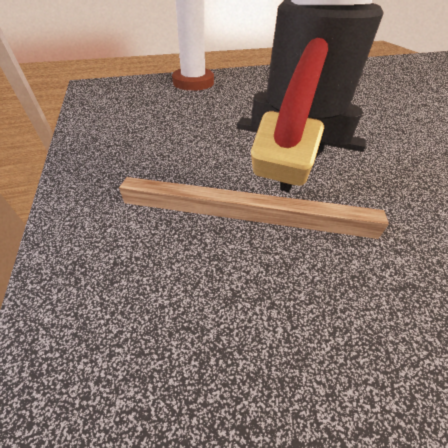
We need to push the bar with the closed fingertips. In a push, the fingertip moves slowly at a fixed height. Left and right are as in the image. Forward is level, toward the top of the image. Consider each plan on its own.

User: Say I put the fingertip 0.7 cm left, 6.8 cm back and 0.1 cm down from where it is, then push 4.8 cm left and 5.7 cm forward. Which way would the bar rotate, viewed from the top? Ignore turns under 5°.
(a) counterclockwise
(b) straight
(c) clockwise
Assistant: b

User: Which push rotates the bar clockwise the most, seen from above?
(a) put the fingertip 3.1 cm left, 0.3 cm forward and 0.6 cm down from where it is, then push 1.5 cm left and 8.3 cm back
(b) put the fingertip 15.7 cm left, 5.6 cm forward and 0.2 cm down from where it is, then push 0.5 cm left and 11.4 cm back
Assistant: (a)

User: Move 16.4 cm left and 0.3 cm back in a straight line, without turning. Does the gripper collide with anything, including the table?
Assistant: Yes.

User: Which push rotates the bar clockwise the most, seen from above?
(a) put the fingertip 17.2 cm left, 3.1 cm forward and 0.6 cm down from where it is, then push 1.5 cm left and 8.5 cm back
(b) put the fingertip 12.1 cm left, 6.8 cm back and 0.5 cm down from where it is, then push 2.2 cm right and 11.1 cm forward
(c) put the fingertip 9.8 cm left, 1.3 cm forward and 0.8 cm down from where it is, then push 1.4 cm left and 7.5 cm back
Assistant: (b)
